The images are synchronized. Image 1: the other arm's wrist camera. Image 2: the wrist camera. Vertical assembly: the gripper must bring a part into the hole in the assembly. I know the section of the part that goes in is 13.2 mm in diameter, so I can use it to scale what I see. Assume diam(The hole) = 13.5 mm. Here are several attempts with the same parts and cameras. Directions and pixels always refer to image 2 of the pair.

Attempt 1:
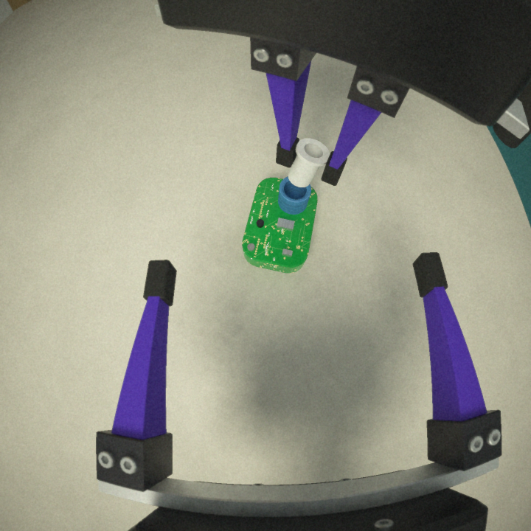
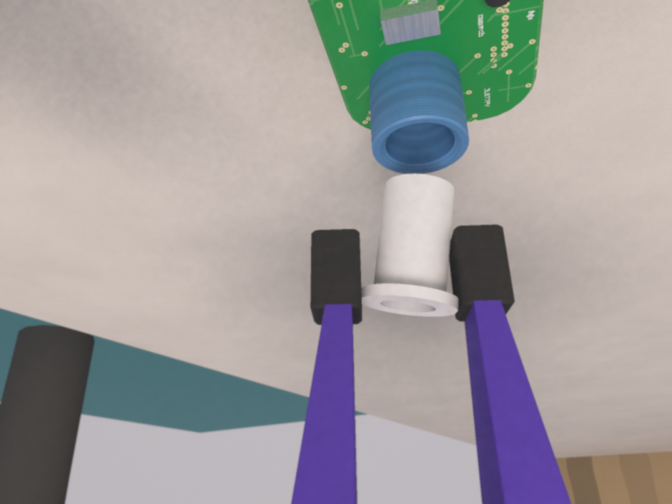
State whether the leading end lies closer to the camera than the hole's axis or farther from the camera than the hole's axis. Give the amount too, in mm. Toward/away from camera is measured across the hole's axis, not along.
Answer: Farther, 2.6 mm
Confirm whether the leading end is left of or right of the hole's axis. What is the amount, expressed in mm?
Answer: Left, 0.8 mm

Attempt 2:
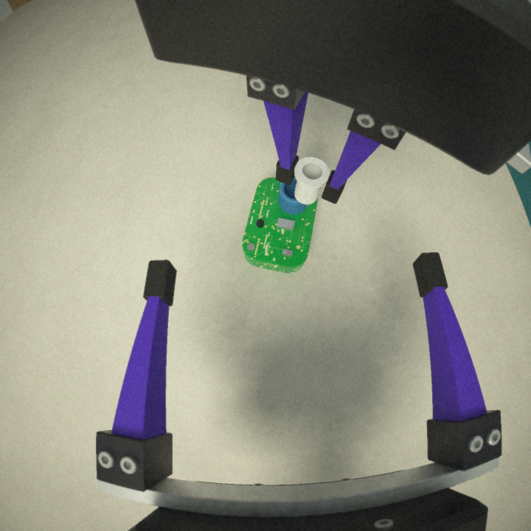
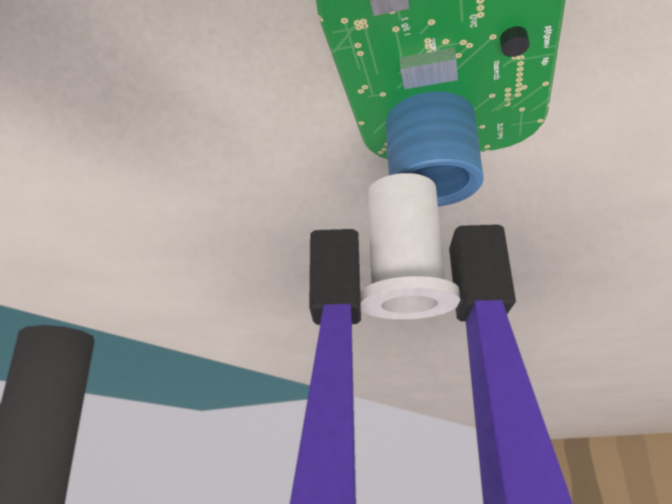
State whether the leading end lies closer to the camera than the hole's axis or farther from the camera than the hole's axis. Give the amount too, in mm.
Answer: Closer, 3.8 mm
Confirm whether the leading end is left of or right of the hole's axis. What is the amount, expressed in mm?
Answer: Left, 6.8 mm
